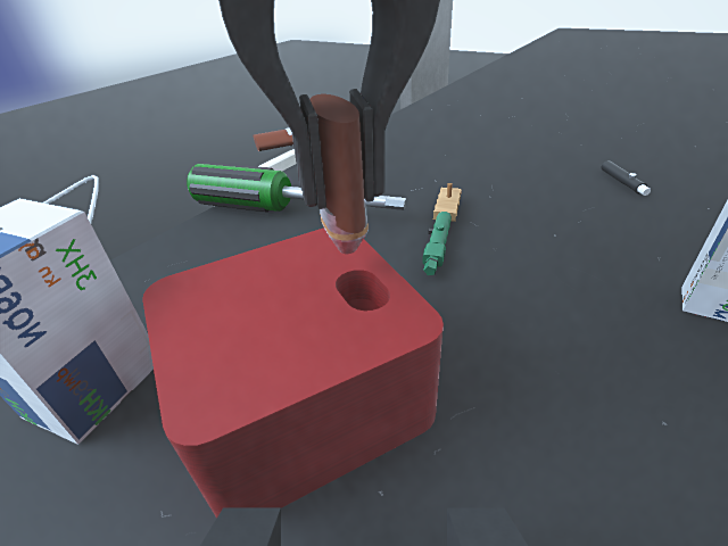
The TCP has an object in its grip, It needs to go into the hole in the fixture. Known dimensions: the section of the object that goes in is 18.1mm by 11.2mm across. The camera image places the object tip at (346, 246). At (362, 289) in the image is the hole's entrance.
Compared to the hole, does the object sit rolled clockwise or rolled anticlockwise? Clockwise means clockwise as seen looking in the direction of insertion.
Clockwise

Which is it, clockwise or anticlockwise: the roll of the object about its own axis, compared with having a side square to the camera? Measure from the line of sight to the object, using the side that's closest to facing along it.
Anticlockwise

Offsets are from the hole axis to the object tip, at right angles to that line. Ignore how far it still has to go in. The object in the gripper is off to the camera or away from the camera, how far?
Away from the camera, 9 mm.

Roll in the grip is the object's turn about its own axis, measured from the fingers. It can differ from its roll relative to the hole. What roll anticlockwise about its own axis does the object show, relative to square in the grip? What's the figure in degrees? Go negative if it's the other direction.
+6
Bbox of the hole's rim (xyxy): [335, 270, 390, 310]
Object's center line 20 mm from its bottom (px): (340, 184)
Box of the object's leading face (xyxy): [336, 239, 356, 254]
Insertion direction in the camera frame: [0.06, 0.79, 0.62]
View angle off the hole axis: 51 degrees
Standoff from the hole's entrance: 10 mm
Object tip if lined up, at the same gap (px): (360, 262)
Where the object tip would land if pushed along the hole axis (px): (348, 272)
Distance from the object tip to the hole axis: 10 mm
